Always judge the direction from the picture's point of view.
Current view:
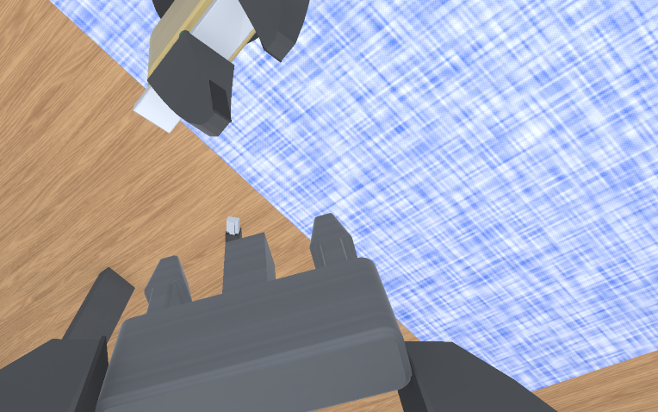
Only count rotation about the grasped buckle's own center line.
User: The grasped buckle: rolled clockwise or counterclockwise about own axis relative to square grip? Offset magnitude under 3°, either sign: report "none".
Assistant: Counterclockwise

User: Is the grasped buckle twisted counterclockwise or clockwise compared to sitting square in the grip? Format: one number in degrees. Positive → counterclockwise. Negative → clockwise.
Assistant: 16.8
